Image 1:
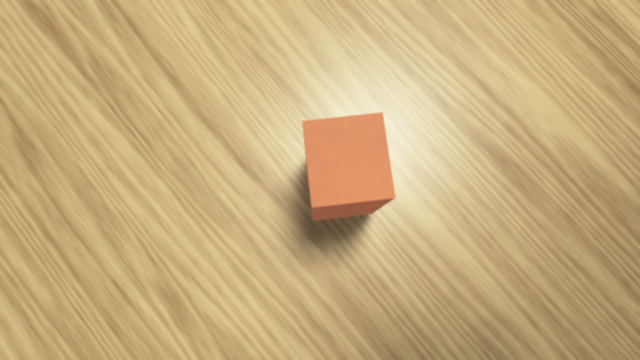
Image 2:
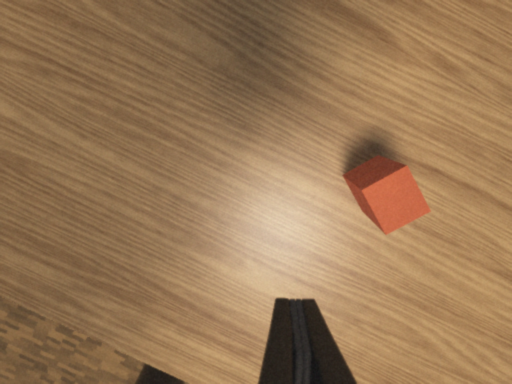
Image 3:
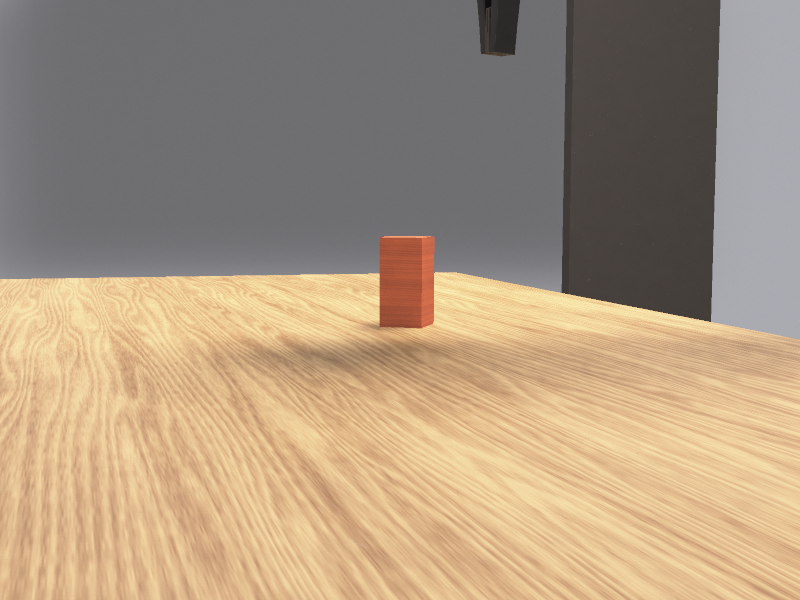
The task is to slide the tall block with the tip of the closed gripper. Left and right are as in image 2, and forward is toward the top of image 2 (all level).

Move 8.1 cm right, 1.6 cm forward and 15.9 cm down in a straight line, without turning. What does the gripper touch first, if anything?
The tall block
